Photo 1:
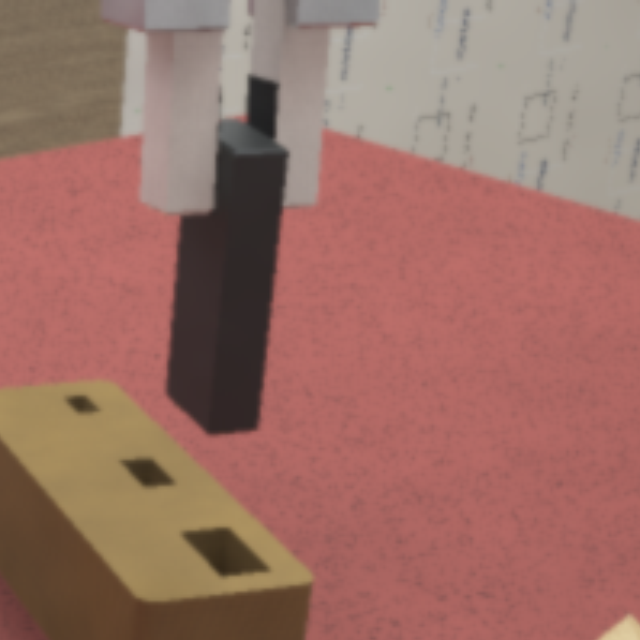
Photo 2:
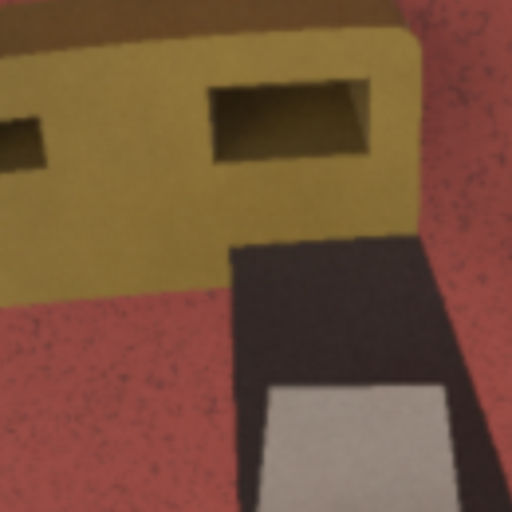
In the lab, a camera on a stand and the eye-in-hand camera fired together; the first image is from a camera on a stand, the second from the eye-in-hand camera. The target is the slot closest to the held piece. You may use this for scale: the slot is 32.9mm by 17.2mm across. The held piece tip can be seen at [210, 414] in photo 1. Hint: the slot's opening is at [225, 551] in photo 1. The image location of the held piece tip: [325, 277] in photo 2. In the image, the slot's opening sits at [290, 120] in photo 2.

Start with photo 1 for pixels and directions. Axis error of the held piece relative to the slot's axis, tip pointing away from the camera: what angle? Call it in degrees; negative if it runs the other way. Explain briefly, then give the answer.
If it were straight, the held piece would be seen about 69° from end-on
It's seen about 68° from end-on
Its rear end leans 69 - 68 = 1° closer to the camera, so its tip points farther from the camera
Answer: 1
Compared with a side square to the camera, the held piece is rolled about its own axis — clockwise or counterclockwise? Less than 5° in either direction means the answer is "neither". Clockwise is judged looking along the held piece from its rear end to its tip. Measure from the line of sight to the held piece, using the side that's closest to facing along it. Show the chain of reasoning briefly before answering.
Across its tip, its midline runs from [188, 416] to [232, 412]
Square to the camera, that would run from [186, 412] to [234, 416]
So it's rolled about 26° counterclockwise
Answer: counterclockwise
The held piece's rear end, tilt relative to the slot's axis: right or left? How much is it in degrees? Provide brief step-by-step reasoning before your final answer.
Tip at [210, 414]
50 mm back along its center line: [226, 246]
If it were straight, that would be at [227, 246]
The difference has a component of 0.5 px left
At about 3.58 px/mm, that's 0.5 / 3.58 = 0.1 mm
Its rear end leans asin(0.1 / 50) = 0° that way
Answer: 0°
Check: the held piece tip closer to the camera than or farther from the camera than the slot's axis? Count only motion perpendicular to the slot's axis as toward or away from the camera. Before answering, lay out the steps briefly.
Photo 1: tip at [210, 414], slot at [225, 551]
Photo 2: tip at [325, 277], slot at [290, 120]
Let g be the gap along the axis, d the offset away from photo 1's camera, and s the offset to the right in photo 1
s ≈ -8.5 mm
In photo 1 it looks 39.3 mm out along the axis: 0.91 g + 0.42 d = 39.3
In photo 2 it looks 2.1 mm across the axis (right is positive): -0.85 d + 0.52 s = 2.1
Solving: g = 46.7 mm, d = -7.7 mm
Answer: closer
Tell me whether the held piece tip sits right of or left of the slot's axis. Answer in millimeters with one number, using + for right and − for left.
-8.5
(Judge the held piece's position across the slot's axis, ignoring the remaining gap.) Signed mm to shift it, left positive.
-8.5 mm
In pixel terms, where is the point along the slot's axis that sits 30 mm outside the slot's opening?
[234, 460]
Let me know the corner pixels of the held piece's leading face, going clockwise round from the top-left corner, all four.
[169, 398], [212, 393], [253, 431], [209, 436]
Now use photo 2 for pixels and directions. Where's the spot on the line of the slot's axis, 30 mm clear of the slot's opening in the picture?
[298, 179]
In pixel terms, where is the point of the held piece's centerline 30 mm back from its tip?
[344, 380]
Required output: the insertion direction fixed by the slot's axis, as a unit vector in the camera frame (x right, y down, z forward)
[-0.11, -0.62, 0.78]
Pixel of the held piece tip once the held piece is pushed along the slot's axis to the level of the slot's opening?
[307, 168]
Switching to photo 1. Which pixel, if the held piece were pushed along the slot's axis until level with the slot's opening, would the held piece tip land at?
[196, 559]
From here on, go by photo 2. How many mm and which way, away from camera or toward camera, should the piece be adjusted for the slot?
11.3 mm toward the camera.
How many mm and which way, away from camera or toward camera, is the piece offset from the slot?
11.3 mm away from the camera.
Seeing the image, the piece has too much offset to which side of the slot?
The right
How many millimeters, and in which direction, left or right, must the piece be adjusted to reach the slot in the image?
2.0 mm, left
